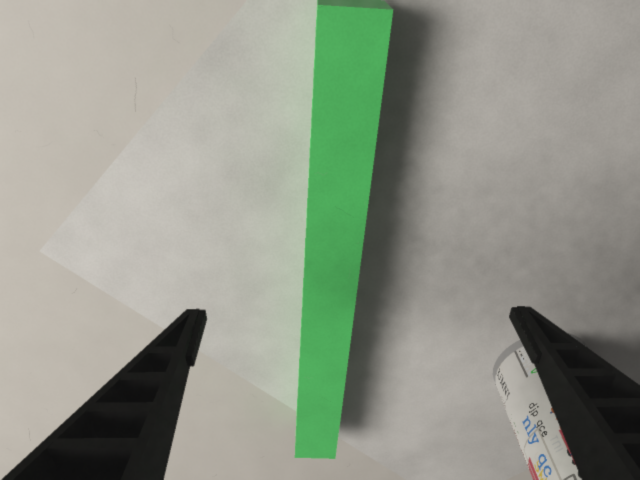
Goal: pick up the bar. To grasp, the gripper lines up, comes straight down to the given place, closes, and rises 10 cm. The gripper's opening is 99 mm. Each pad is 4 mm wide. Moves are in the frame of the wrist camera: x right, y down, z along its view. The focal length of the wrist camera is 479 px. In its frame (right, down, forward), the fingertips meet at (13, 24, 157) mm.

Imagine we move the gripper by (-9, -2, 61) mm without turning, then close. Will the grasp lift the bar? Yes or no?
Yes
